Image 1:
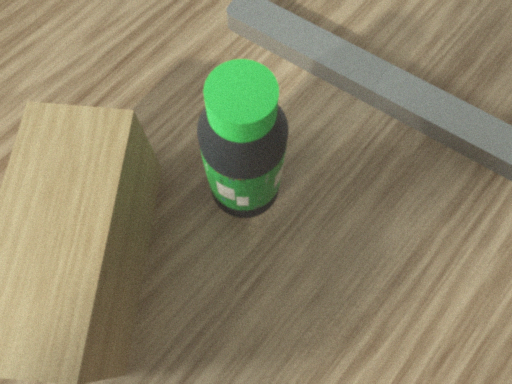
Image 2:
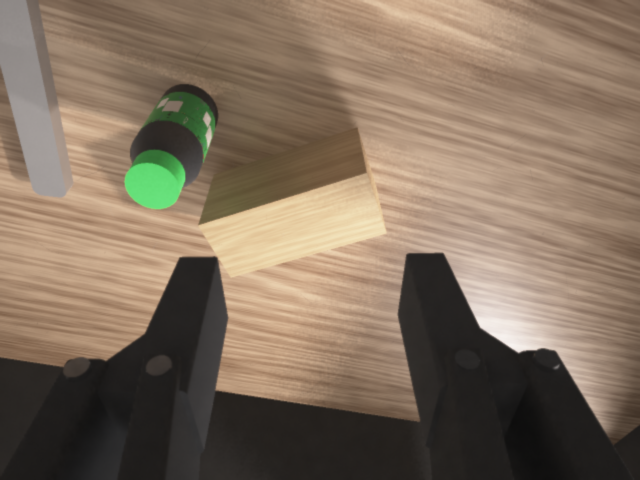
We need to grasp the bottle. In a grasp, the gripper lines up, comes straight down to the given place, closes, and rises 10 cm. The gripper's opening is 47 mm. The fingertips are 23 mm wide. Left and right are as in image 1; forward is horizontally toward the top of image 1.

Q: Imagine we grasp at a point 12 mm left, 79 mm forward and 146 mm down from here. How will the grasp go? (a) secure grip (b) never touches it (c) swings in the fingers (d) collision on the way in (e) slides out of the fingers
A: d
